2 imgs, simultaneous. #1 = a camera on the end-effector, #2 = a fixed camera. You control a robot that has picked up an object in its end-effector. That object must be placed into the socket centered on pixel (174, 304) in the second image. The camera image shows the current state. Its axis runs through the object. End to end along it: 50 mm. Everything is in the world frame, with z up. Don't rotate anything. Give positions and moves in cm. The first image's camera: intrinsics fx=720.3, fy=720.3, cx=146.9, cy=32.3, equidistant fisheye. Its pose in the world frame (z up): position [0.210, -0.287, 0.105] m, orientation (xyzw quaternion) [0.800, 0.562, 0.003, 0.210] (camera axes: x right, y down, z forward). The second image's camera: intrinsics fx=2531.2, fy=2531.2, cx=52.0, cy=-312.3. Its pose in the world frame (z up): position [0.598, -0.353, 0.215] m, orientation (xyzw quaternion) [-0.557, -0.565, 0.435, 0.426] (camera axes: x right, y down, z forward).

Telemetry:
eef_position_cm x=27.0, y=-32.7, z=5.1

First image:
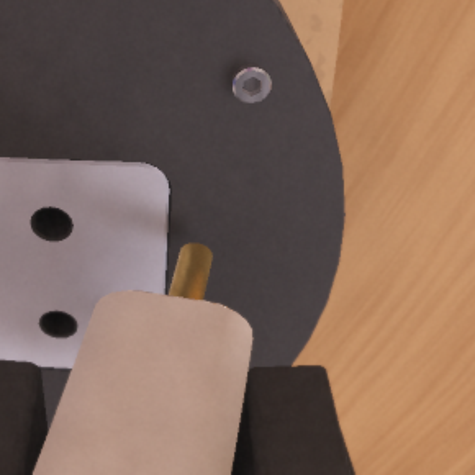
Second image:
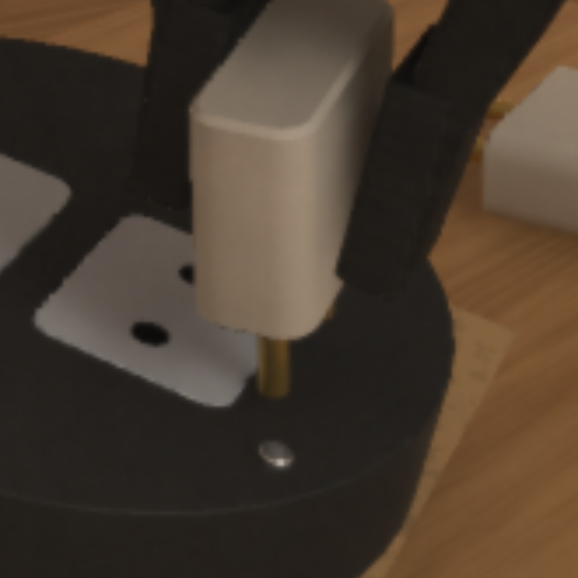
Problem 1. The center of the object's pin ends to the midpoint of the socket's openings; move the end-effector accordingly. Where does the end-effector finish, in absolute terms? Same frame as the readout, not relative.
x=26.1, y=-34.4, z=5.4
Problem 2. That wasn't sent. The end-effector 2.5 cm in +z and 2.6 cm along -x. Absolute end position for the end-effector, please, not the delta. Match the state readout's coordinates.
x=24.4, y=-32.7, z=7.6
